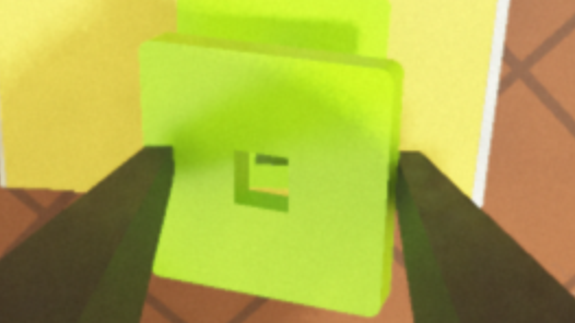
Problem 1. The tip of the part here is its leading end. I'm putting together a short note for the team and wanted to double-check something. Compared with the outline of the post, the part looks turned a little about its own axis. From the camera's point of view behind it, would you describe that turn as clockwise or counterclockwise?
Counterclockwise
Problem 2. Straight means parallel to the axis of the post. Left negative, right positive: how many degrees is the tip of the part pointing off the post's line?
20°
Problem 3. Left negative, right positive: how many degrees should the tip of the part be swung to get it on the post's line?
-20°
